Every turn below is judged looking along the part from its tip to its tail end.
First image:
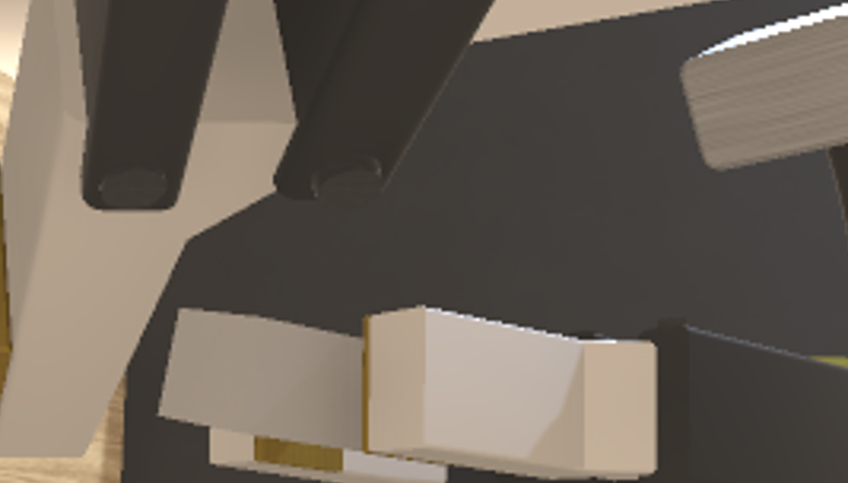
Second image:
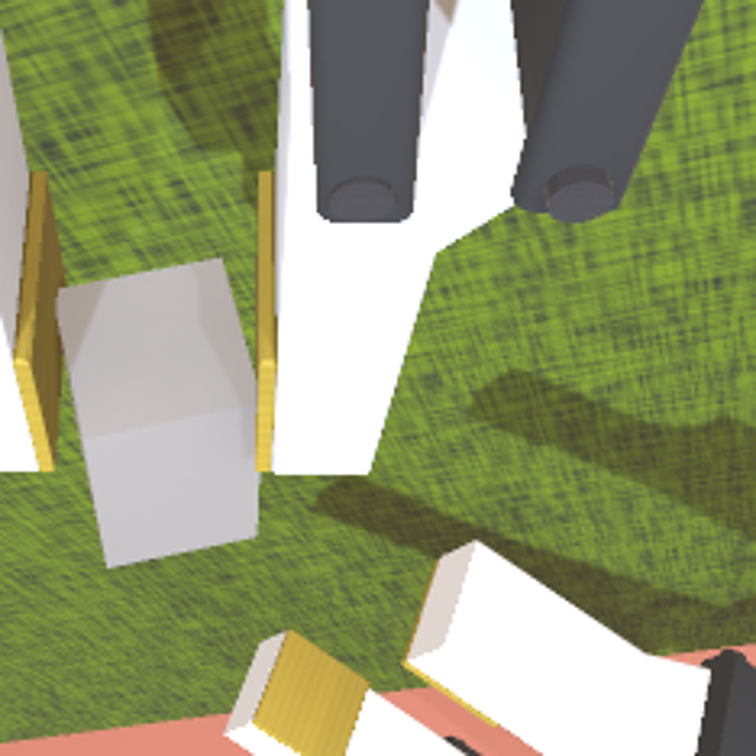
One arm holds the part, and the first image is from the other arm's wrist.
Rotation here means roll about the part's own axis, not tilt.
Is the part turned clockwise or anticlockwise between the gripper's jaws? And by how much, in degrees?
clockwise, 14°
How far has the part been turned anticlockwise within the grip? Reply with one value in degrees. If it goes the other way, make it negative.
-14
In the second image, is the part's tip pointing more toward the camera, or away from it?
away
